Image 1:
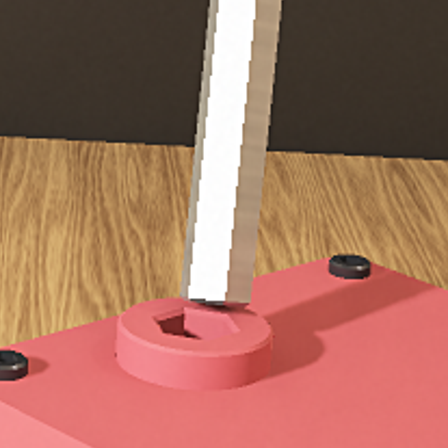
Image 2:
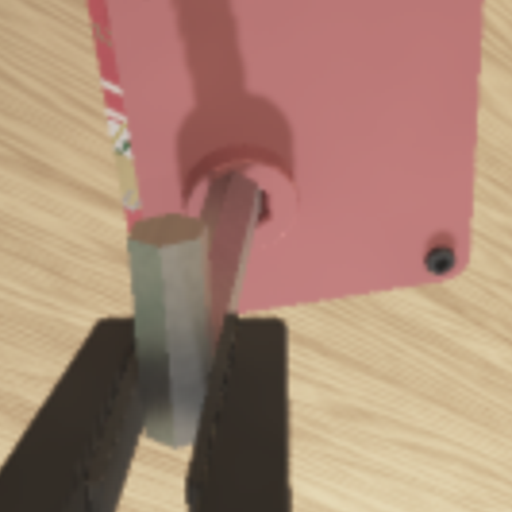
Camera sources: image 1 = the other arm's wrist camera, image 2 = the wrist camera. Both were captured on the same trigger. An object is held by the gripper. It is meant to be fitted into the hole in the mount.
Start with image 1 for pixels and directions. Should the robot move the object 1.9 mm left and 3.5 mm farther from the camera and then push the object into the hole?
Not yet. That move goes the wrong way. Tilt the object's tail end 19 deg closer to the camera, pivoting on its tip. Roll it 2 deg counterclockwise, as seen from its tail end. Move the object 1.9 mm left and 3.5 mm closer to the camera. Then push it straight in.
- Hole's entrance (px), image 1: (195, 323)
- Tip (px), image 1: (214, 303)
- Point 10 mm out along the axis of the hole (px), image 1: (202, 238)
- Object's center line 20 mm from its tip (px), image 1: (232, 126)
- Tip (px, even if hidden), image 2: (235, 194)
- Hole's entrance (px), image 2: (242, 209)
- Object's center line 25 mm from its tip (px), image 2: (213, 270)
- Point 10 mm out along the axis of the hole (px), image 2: (251, 251)
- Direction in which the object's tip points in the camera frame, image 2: [0.00, -0.38, 0.92]
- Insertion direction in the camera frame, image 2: [-0.22, -0.59, 0.78]
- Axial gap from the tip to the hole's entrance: 1.3 mm
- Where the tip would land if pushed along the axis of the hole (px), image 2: (234, 189)
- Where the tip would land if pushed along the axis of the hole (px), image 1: (213, 314)
